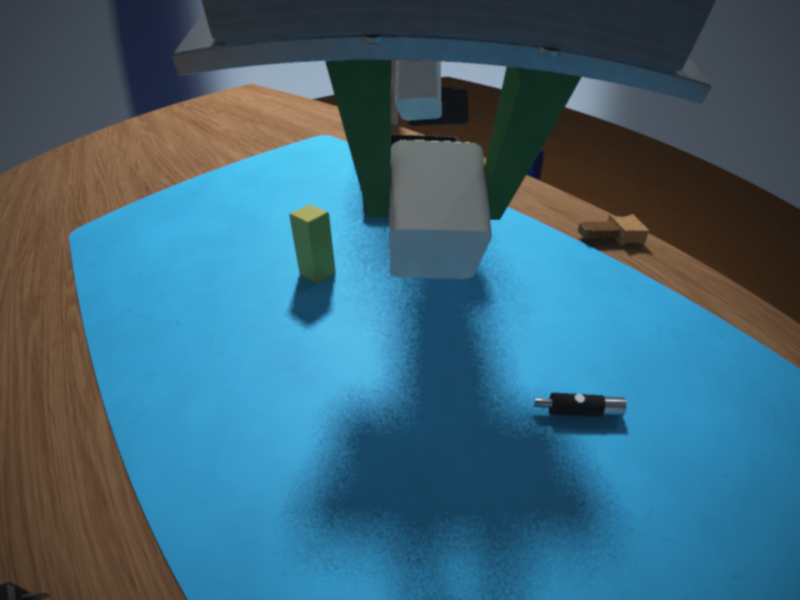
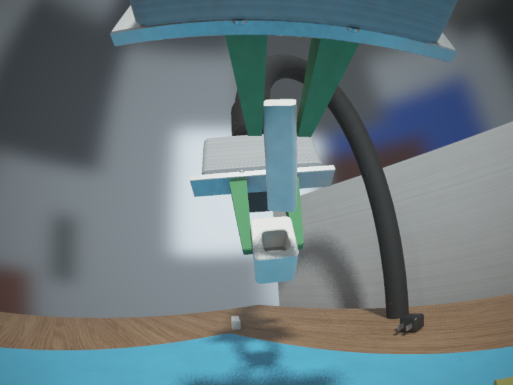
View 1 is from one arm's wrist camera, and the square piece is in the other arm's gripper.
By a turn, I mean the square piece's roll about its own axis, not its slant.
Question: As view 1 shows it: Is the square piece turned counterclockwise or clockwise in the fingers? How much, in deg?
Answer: Counterclockwise, 10 deg
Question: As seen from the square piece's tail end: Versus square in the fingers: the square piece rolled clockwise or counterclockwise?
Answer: Clockwise
